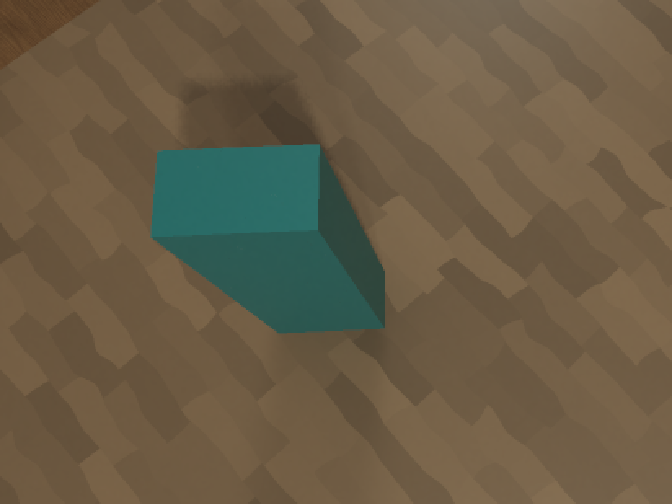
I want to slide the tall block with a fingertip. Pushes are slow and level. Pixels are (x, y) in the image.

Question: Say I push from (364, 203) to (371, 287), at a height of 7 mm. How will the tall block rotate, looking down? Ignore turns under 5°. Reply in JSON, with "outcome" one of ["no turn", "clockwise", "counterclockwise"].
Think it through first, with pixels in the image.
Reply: In the image, it goes mostly down.
The center of mass is at (294, 258). Projected to the push's height, it's at (328, 298).
The push's line passes right of the center of mass.
Pushing down, right of the center of mass, turns it clockwise.
Answer: {"outcome": "clockwise"}
